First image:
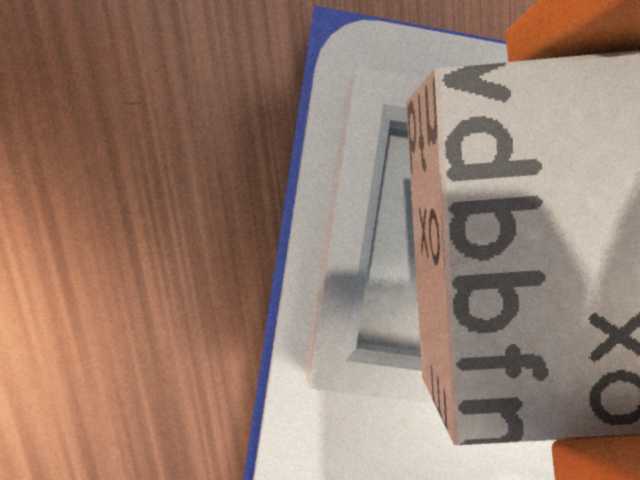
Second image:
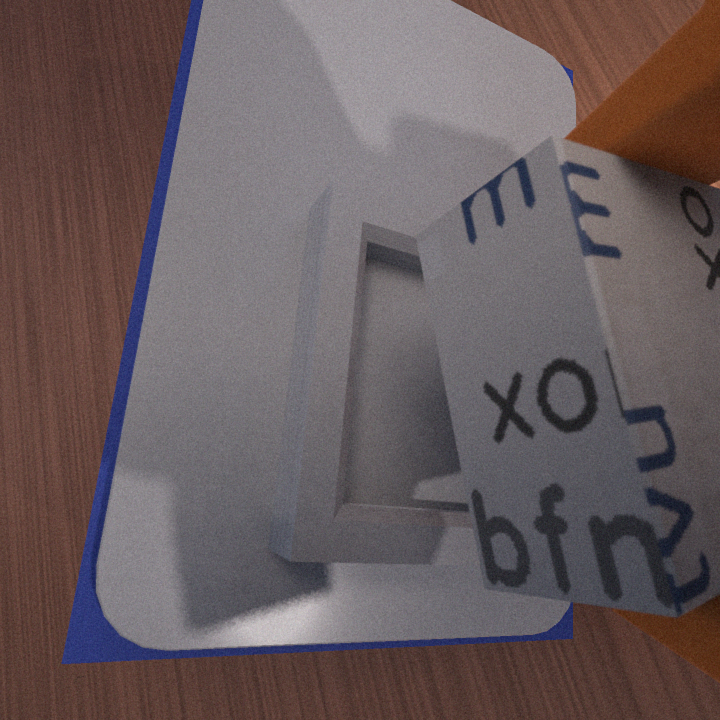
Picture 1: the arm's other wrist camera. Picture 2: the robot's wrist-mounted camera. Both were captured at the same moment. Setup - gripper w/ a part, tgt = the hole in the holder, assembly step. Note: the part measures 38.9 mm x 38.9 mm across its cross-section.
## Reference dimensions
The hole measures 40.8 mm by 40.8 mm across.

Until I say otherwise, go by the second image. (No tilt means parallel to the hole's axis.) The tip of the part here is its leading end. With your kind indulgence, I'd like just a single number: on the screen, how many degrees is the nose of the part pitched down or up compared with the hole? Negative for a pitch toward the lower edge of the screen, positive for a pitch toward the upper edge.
-4.5°

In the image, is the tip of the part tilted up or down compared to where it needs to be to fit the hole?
down

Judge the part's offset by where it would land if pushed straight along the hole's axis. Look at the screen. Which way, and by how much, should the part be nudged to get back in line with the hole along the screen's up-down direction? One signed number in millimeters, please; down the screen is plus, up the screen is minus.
-3 mm

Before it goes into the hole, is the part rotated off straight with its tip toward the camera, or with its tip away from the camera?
It's rotated with its tip toward the camera.

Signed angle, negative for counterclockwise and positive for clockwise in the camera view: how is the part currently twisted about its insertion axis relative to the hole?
-13.2°

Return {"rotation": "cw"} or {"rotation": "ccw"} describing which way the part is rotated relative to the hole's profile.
{"rotation": "ccw"}

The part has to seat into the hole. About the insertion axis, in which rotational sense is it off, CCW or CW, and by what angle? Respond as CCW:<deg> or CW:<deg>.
CCW:13.2

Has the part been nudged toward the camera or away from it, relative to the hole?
Toward it

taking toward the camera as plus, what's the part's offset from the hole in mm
+2 mm

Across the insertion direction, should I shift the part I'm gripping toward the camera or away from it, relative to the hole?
I should shift it away from the camera.
